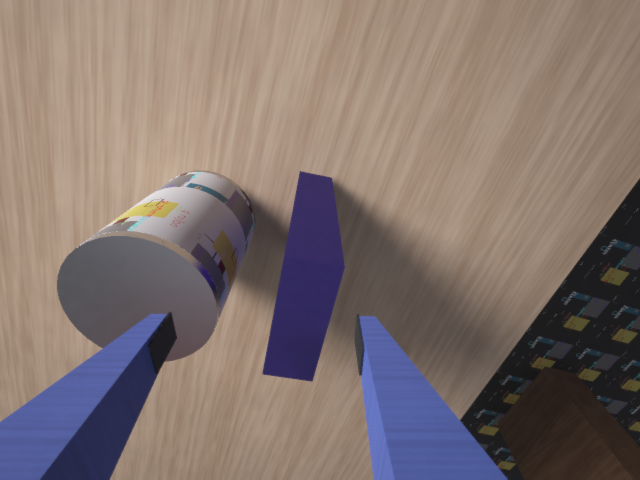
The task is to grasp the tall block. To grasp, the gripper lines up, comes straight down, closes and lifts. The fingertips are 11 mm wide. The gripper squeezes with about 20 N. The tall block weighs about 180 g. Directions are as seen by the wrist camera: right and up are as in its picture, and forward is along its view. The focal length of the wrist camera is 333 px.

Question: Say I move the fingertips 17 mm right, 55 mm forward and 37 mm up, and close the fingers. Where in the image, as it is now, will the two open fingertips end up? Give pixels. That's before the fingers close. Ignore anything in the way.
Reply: (256, 221) and (377, 223)

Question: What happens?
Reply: It's held firmly, and lifts cleanly.

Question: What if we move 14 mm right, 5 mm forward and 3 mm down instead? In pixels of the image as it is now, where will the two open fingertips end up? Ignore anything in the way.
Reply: (221, 331) and (394, 333)

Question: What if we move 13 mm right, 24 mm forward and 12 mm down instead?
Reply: (232, 338) and (380, 339)

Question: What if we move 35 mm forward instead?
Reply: (208, 303) and (346, 305)

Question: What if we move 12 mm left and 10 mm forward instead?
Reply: (154, 317) and (320, 319)

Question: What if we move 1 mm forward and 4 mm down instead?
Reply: (175, 334) and (354, 336)

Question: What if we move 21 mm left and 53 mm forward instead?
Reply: (179, 297) and (302, 298)

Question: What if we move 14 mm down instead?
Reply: (174, 368) and (355, 370)

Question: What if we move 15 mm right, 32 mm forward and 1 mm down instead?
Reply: (241, 307) and (381, 308)
